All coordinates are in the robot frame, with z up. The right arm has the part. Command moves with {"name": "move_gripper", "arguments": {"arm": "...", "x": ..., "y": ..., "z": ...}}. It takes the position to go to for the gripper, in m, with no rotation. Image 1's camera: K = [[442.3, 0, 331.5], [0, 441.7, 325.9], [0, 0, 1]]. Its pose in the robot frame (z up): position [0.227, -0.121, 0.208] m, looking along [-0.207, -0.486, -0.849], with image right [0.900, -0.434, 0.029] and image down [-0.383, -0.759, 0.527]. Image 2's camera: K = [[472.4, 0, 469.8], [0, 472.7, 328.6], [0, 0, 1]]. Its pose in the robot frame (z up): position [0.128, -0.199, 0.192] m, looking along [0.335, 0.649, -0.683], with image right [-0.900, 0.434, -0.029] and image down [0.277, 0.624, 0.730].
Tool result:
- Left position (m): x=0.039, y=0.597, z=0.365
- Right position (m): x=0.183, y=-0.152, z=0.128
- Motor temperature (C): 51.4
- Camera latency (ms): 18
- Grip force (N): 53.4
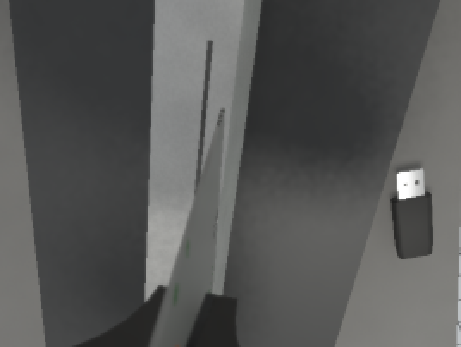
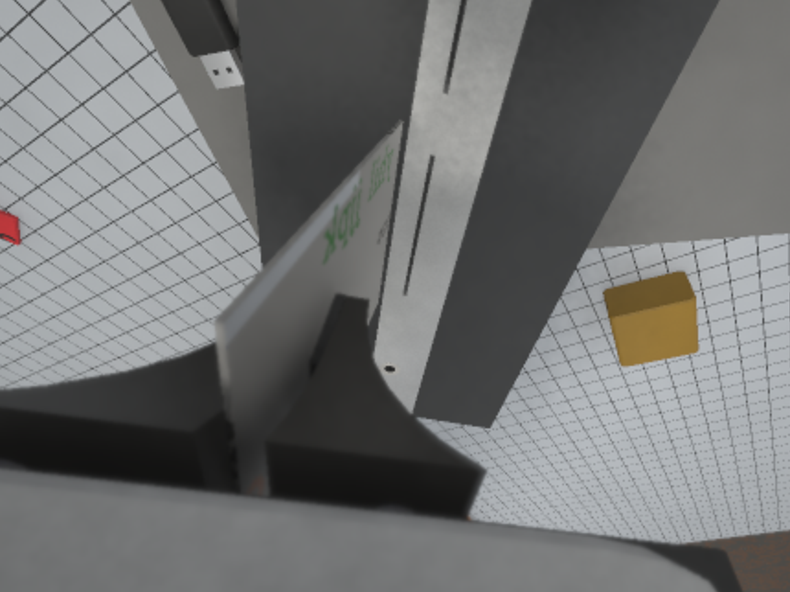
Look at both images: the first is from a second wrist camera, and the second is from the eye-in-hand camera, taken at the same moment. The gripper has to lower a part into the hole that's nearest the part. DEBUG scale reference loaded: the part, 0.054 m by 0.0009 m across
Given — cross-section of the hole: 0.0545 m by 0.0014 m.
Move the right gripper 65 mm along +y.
{"name": "move_gripper", "arguments": {"arm": "right", "x": 0.183, "y": -0.087, "z": 0.128}}

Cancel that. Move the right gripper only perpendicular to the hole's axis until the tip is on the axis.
{"name": "move_gripper", "arguments": {"arm": "right", "x": 0.184, "y": -0.137, "z": 0.128}}

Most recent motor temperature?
51.4 C
